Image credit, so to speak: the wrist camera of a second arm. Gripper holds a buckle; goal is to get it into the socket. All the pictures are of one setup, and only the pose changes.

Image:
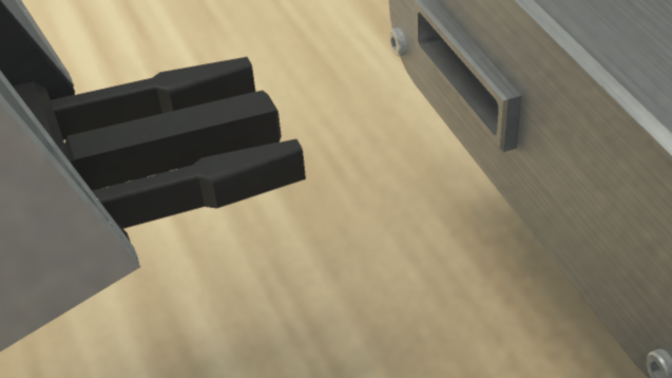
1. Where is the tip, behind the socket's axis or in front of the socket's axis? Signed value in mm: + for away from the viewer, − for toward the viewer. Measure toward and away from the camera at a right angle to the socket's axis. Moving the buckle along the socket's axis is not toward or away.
0.0
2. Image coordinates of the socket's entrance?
(455, 71)
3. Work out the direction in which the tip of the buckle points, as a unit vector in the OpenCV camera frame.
[0.89, -0.30, 0.34]

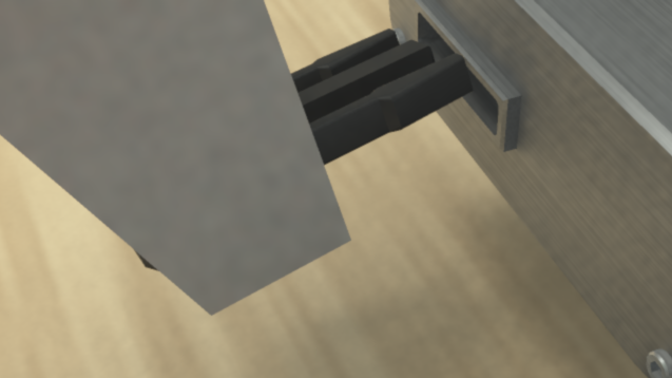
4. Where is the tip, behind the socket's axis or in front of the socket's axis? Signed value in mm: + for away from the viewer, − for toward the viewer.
0.8
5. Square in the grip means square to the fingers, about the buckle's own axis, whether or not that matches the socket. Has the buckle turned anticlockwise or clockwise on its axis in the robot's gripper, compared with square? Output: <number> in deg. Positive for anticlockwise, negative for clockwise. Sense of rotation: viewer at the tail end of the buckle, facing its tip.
15
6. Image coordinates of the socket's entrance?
(455, 71)
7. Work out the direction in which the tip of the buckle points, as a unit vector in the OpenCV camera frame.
[0.83, -0.47, 0.30]

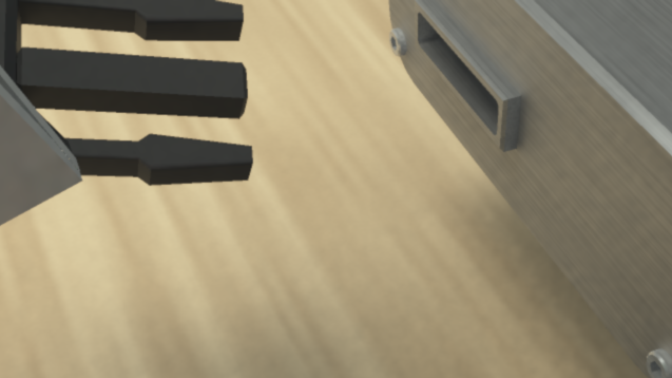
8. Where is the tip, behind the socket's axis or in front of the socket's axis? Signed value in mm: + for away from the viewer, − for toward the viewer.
-3.5
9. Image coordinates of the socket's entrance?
(455, 71)
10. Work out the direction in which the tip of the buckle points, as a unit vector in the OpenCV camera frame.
[0.94, -0.01, 0.35]

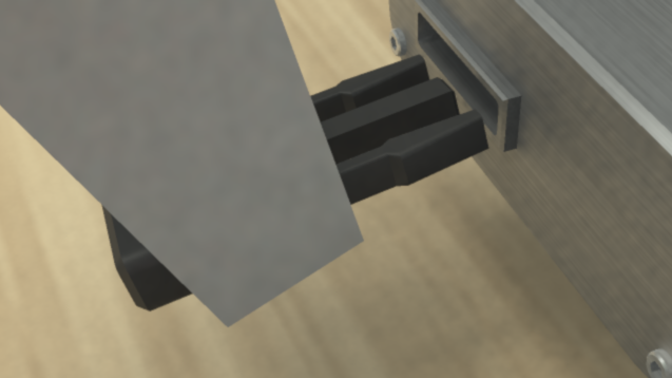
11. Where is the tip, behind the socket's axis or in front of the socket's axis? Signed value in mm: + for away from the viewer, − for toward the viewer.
-4.2
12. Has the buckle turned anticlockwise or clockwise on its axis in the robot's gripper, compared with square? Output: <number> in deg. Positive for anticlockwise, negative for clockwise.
0
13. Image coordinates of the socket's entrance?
(455, 71)
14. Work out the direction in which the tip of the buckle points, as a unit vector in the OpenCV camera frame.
[0.90, -0.39, 0.19]

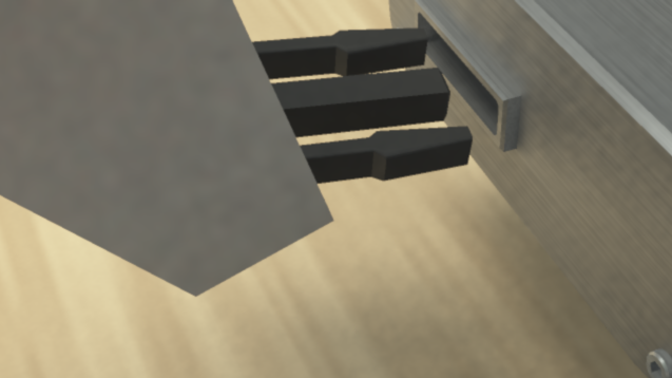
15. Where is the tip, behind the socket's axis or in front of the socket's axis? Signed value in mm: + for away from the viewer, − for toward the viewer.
-4.2
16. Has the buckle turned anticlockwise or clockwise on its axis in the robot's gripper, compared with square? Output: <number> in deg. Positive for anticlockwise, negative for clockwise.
1
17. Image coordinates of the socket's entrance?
(455, 71)
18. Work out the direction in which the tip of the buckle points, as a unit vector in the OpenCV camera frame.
[0.94, -0.16, 0.30]

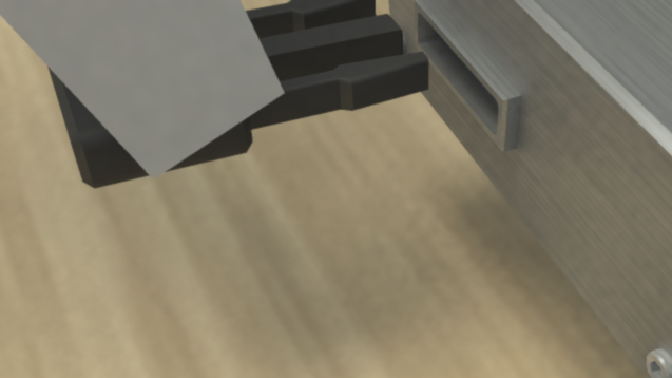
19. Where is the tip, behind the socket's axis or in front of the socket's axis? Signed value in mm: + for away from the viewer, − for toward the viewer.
7.9
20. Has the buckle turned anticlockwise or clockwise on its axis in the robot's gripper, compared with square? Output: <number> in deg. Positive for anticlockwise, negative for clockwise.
-21
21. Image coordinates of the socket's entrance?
(455, 71)
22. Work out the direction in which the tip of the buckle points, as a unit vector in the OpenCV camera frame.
[0.90, -0.28, 0.33]

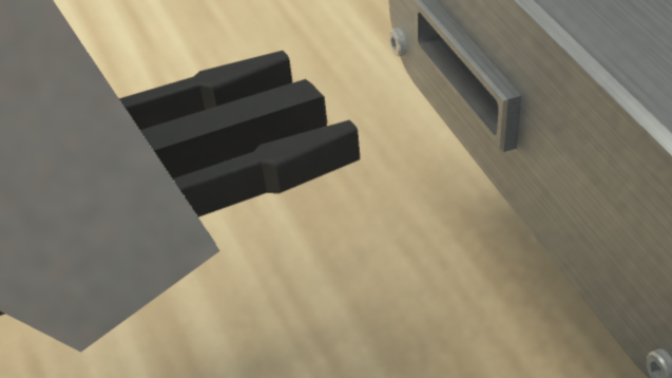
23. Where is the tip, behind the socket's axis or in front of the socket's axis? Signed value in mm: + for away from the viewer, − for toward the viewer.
-0.1
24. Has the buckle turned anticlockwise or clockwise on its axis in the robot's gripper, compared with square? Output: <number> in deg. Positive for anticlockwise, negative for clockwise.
0
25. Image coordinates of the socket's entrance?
(455, 71)
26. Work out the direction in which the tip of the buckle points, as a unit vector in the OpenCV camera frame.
[0.84, -0.37, 0.39]

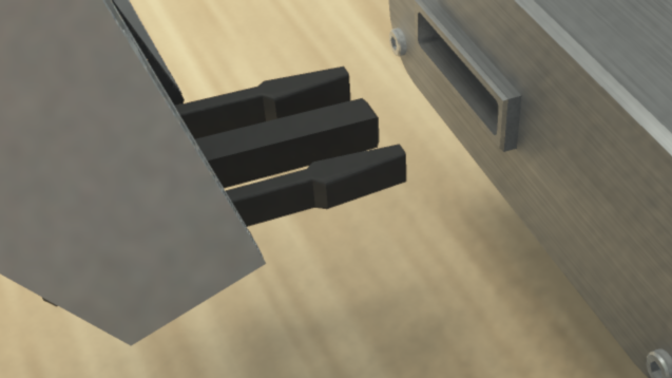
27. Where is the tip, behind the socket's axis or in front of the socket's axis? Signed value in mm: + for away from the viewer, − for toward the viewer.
2.7
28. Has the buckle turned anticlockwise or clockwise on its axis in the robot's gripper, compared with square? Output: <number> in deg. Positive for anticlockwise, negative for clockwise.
0
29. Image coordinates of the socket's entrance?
(455, 71)
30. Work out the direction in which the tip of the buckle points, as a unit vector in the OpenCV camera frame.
[0.89, -0.30, 0.34]
